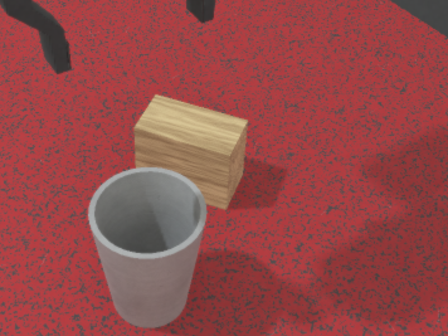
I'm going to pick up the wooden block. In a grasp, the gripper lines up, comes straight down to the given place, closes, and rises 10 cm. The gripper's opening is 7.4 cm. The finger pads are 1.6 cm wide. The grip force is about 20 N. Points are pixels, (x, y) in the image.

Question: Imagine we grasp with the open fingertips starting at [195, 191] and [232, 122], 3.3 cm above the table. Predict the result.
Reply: It's held firmly, and lifts cleanly.
